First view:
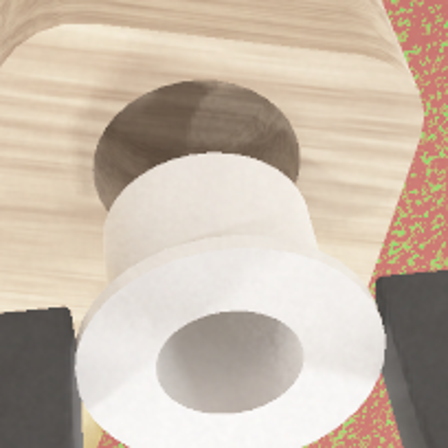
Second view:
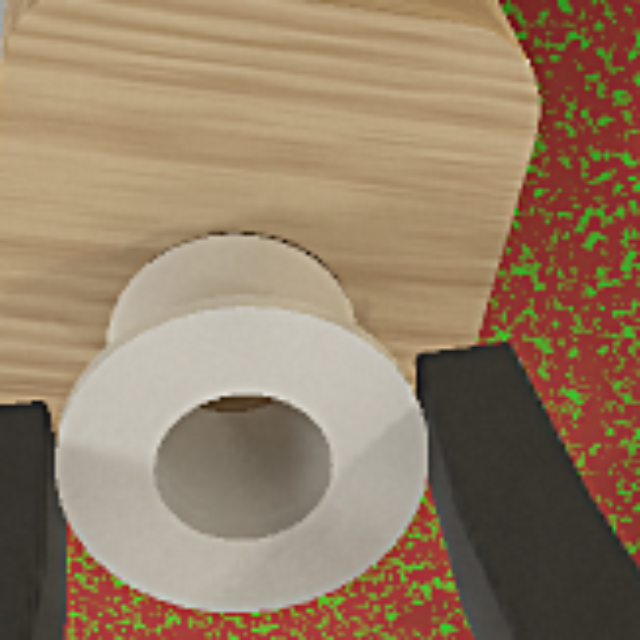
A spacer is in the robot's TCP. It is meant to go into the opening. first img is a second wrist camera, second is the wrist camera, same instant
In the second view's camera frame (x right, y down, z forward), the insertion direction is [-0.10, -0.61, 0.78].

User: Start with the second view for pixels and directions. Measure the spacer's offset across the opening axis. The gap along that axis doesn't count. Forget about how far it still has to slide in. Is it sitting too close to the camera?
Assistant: Yes
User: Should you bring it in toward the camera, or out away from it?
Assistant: Out away from it
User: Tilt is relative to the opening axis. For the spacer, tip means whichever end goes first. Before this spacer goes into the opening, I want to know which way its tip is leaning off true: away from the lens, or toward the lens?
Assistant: Away from the lens
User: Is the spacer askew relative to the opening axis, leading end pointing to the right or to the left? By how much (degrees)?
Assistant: right, 1.3 deg
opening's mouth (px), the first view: (196, 167)
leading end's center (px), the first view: (205, 234)
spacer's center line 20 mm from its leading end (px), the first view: (228, 355)
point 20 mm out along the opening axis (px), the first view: (212, 272)
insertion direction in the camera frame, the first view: [0.01, -0.57, 0.82]
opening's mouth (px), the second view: (233, 337)
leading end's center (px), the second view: (232, 345)
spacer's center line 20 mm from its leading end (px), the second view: (242, 461)
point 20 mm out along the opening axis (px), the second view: (248, 453)
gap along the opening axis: 8 mm
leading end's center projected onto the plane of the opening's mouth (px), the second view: (227, 303)
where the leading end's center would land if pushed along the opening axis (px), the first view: (199, 195)
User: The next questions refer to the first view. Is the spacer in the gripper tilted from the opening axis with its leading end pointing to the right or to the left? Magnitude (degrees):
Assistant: left, 1.2 deg
